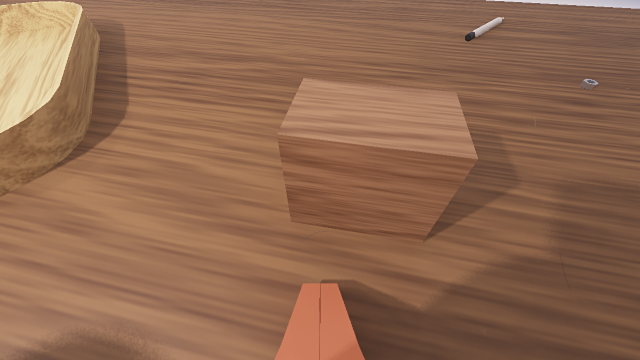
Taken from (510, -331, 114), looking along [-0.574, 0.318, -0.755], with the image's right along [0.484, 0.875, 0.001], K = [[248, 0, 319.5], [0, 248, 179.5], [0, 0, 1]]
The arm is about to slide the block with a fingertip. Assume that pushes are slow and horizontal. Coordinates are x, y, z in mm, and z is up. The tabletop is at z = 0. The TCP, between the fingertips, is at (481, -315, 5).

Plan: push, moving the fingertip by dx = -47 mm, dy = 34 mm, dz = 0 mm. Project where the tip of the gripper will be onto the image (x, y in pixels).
(332, 184)

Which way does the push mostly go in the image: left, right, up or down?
up

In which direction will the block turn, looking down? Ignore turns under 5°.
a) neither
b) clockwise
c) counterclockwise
b

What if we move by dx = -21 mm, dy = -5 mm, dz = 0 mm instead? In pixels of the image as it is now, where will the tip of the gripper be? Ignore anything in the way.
(287, 254)
